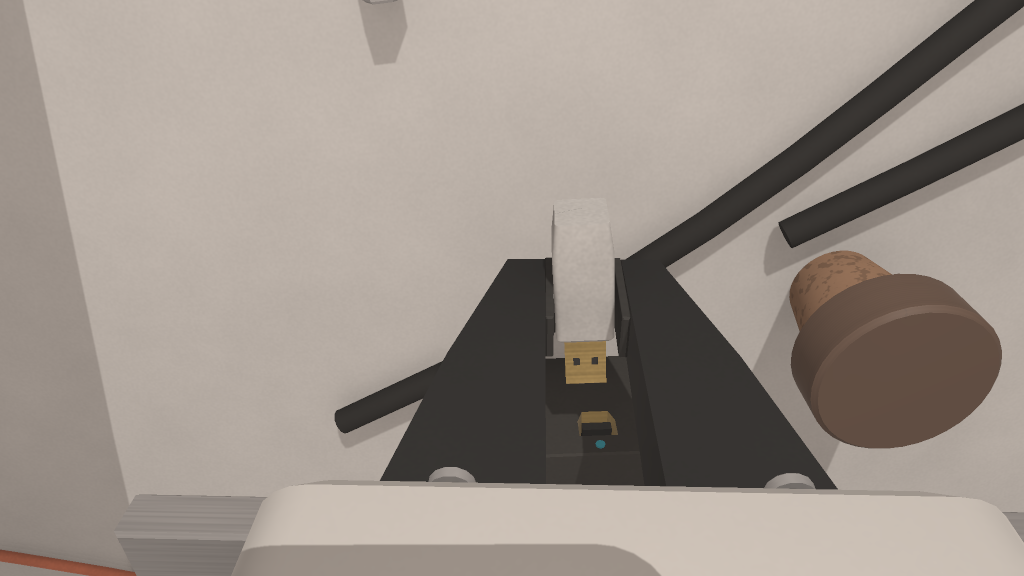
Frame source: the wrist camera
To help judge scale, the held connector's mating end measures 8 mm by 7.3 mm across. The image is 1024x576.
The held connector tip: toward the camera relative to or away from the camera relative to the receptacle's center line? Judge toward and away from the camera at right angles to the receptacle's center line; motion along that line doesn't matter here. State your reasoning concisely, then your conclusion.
Leading end at [585, 372], receptacle at [596, 423]
Gap along the axis ≈ 15.5 mm
Pushed straight in, it lands at [583, 428]
Its miss has a component of 6.3 px toward the camera
Scale that way ≈ 3.21 px/mm
Offset = 6.3 / 3.21 = 2.0 mm
Final answer: Toward

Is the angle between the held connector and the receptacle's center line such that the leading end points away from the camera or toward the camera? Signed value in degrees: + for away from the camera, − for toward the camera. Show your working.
If it were straight, the held connector would be seen about 51° from end-on
It's seen about 52° from end-on
Its tail end leans 52 - 51 = 1° away from the camera, so its leading end points toward the camera
Final answer: -1

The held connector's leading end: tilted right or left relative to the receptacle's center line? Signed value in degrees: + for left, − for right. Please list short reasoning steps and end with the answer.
Leading end at [585, 372]
30 mm back along its center line: [581, 242]
If it were straight, that would be at [588, 243]
The difference has a component of 6.7 px left
At about 5.53 px/mm, that's 6.7 / 5.53 = 1.2 mm
Its tail end leans asin(1.2 / 30) = 2° that way, so its leading end points right
Final answer: -2

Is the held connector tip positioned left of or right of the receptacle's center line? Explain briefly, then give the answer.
Leading end at [585, 372], receptacle at [596, 423]
Gap along the axis ≈ 15.5 mm
Pushed straight in, it lands at [583, 428]
Its miss has a component of 12.7 px left
Scale that way ≈ 4.64 px/mm
Offset = 12.7 / 4.64 = 2.7 mm
Final answer: Left
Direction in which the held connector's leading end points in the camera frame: [0.07, 0.85, 0.52]
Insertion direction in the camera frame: [0.04, 0.85, 0.53]
